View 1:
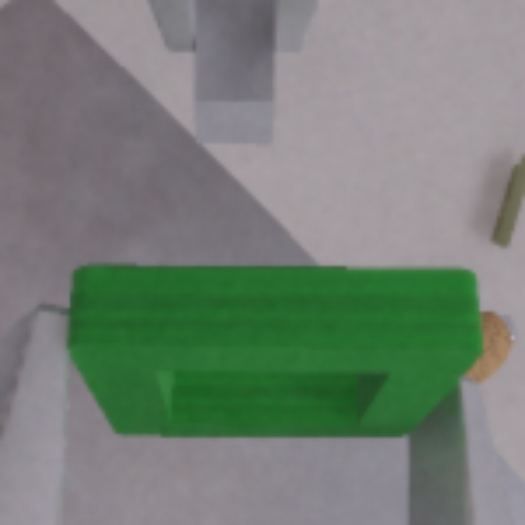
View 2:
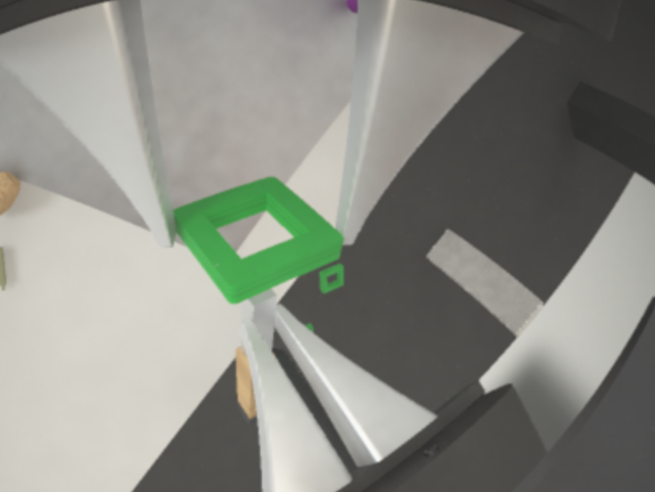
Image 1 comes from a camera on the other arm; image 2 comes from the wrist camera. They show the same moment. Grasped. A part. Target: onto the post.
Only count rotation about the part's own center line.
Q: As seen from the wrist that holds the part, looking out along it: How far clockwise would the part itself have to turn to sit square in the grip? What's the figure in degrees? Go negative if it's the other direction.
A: 31
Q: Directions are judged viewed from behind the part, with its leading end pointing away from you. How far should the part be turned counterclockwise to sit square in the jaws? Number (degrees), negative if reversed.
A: -31
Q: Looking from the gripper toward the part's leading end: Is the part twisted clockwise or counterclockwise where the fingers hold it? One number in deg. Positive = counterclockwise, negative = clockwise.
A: 31
